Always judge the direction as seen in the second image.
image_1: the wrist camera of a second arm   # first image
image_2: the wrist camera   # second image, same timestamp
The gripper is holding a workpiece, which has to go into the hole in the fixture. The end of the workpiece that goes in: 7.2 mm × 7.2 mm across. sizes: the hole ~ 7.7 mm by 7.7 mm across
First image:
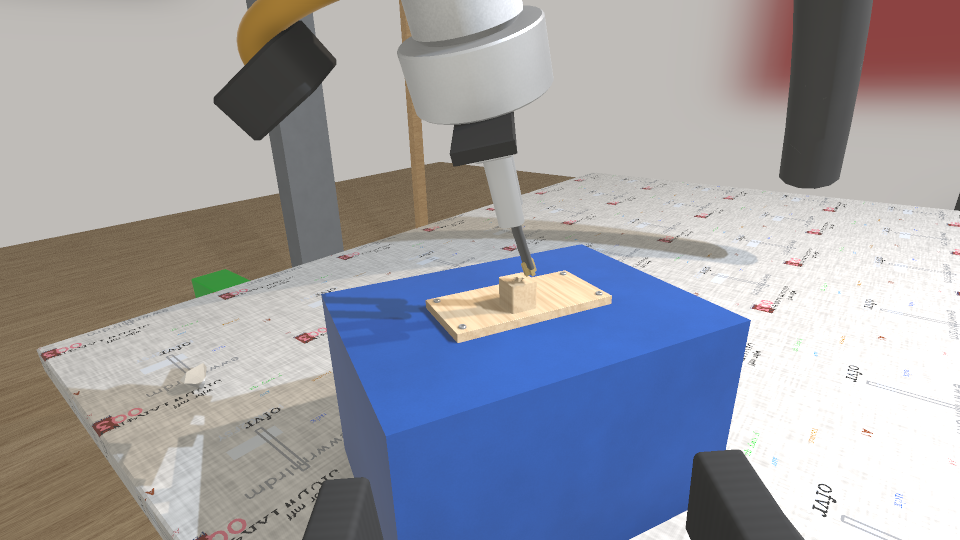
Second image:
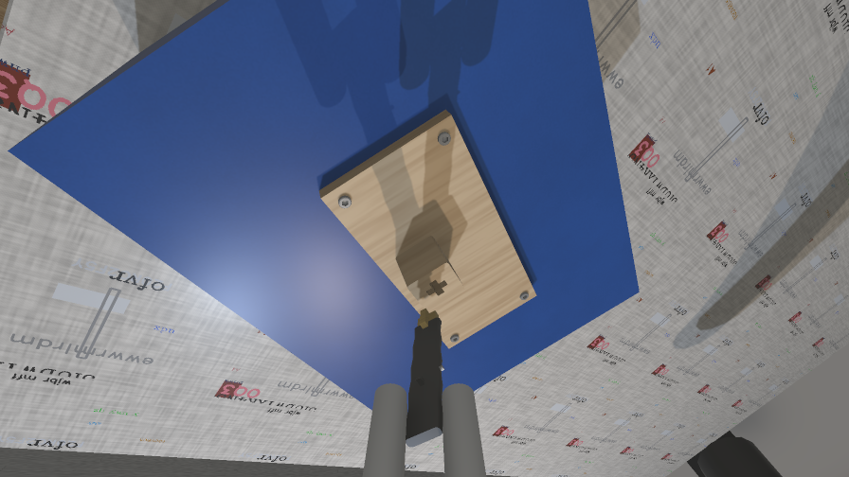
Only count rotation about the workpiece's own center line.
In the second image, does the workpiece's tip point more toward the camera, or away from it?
Away
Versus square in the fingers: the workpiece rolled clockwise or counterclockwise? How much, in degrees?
Counterclockwise, 30°
